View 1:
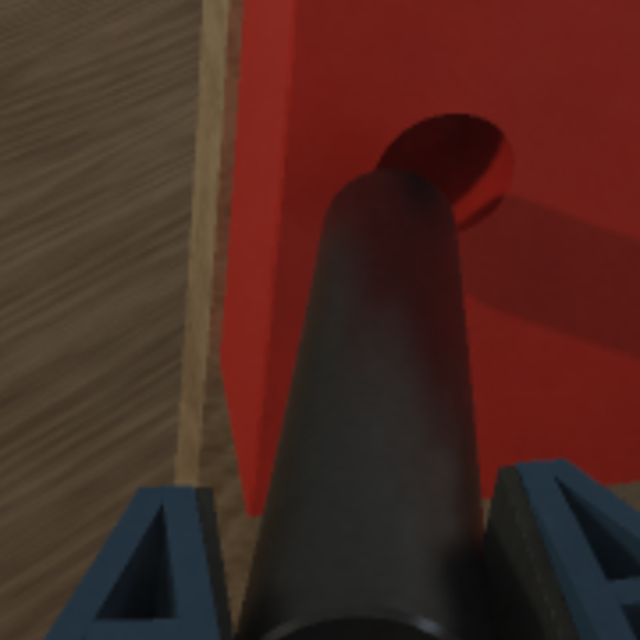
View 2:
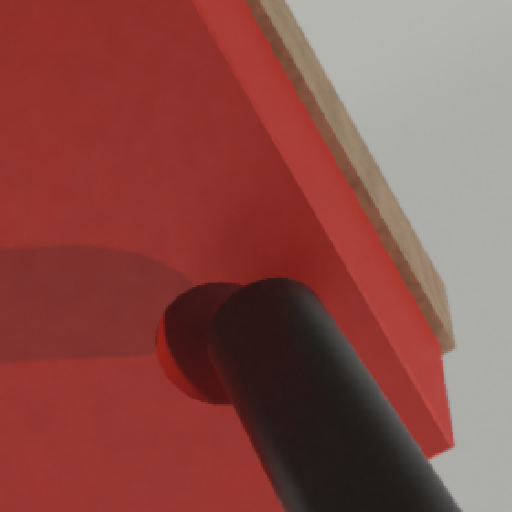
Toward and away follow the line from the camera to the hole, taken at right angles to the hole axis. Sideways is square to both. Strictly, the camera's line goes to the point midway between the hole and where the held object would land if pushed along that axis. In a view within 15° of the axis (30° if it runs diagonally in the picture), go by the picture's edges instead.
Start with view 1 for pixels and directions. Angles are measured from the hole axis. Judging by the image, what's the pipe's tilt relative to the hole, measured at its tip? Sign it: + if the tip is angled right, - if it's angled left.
5°
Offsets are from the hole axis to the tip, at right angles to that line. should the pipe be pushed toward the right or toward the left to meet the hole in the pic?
toward the right
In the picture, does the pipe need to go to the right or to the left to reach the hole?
It needs to go to the right.
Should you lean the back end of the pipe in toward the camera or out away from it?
away
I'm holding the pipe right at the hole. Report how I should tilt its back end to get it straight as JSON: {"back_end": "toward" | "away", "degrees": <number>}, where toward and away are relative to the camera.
{"back_end": "away", "degrees": 21}
